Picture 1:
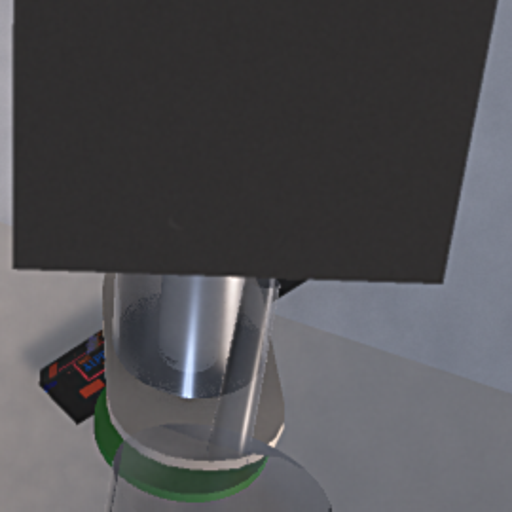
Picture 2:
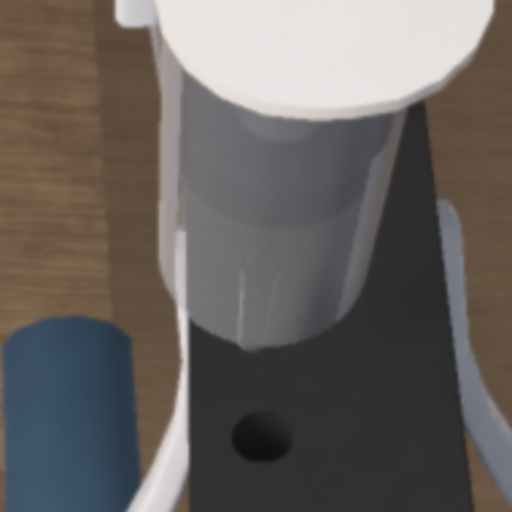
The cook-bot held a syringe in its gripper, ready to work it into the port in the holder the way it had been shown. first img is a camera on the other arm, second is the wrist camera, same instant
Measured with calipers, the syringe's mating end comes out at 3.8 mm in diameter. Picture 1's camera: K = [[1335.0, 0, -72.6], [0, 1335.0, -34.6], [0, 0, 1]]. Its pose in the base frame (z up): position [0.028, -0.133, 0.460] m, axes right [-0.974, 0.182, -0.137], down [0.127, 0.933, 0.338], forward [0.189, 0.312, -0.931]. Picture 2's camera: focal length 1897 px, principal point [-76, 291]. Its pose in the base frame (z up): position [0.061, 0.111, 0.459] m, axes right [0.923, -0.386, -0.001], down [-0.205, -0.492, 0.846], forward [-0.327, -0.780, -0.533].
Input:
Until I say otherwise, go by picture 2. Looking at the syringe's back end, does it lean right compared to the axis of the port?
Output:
yes

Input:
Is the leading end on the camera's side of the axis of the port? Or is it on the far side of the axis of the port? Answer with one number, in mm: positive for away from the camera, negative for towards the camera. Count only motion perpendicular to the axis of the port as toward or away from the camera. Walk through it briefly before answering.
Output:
Picture 2: leading end at [251, 339], port at [263, 436]
Picture 1: leading end at [262, 280], port at [284, 149]
Let g be the gap along the axis, d the offset away from picture 2's camera, and s the offset to the right in picture 2
s ≈ 0.3 mm
In picture 2 it looks 10.5 mm out along the axis: 0.57 g + 0.82 d = 10.5
In picture 1 it looks 11.8 mm out along the axis: 0.83 g - 0.56 d + 0.07 s = 11.8
Solving: g = 15.5 mm, d = 2.0 mm
So: +2.0

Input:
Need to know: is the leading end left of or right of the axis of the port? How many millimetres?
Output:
right, 0.3 mm

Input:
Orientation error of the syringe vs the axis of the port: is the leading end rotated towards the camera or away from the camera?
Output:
away
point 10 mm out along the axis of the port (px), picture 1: [273, 245]
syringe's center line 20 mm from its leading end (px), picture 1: [223, 475]
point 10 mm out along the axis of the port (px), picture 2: [255, 384]
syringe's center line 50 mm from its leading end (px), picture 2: [282, 99]
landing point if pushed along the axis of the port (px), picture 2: [263, 422]
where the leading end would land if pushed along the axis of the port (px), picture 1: [279, 135]
